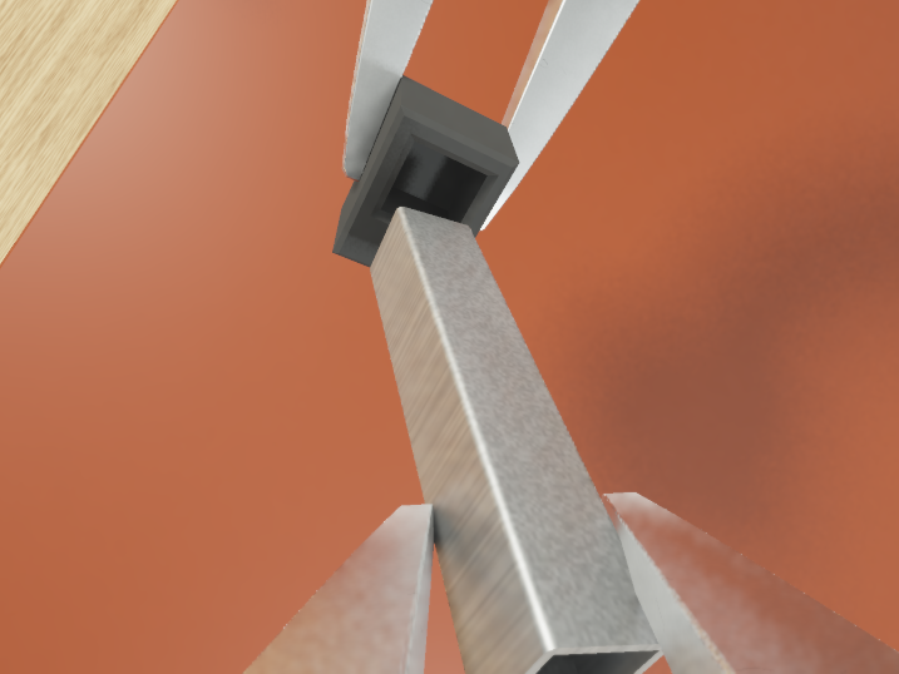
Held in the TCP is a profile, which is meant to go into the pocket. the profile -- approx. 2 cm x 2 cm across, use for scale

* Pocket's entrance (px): (433, 195)
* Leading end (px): (420, 249)
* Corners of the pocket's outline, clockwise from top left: (414, 143), (488, 178), (451, 243), (380, 212)
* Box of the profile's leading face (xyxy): [368, 205, 472, 289]
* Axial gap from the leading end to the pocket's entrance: 12 mm
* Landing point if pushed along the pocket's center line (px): (419, 226)
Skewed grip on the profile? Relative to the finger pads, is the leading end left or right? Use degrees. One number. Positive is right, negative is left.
-12
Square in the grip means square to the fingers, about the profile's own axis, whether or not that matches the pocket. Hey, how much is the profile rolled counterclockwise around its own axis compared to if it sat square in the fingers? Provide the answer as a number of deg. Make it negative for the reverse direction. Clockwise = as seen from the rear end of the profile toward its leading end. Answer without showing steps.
-29
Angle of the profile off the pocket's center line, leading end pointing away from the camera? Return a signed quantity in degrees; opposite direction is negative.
-5
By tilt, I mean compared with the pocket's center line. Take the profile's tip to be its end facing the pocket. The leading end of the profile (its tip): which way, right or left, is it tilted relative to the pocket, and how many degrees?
Left, 10°
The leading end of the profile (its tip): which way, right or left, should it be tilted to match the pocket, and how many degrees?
Right, 10°
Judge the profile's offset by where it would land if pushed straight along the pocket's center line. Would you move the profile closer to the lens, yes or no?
Yes
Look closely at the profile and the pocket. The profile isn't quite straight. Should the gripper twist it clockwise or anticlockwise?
clockwise
